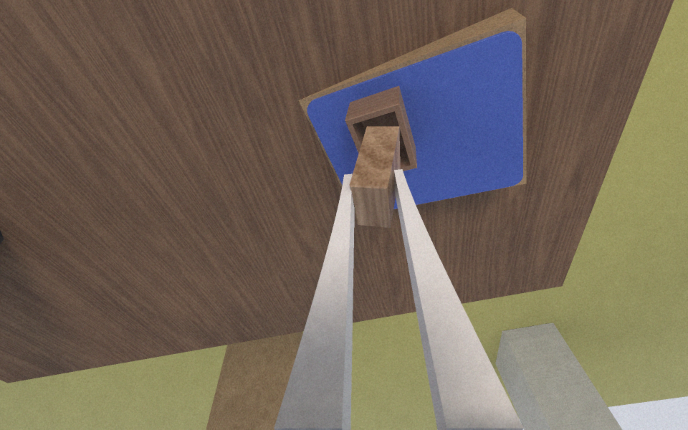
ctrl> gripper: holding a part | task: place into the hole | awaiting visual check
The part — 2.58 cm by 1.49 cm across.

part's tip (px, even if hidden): (384, 148)
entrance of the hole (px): (382, 145)
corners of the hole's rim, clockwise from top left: (352, 124), (394, 111), (410, 165), (372, 174)
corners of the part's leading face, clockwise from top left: (368, 126), (398, 126), (399, 167), (372, 166)
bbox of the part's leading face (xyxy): [368, 126, 399, 167]
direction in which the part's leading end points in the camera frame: [0.23, -0.77, 0.60]
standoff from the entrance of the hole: 13.4 mm
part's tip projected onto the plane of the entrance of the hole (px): (385, 134)

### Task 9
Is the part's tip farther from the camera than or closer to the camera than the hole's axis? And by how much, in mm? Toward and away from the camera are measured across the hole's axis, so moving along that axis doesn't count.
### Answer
6.6 mm closer

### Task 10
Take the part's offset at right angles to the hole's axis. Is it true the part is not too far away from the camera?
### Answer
Yes

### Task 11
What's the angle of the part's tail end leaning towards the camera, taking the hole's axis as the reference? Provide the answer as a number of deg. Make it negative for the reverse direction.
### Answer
-8.3

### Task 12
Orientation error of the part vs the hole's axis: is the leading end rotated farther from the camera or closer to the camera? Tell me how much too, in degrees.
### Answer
8.3° closer

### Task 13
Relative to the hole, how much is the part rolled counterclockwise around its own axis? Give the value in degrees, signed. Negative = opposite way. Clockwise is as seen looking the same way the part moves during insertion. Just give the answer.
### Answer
-13.9

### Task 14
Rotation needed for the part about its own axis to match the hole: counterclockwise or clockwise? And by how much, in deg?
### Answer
13.9° counterclockwise

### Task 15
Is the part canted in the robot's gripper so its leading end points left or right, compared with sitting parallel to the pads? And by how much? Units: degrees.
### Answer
12.8° right
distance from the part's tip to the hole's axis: 6.7 mm
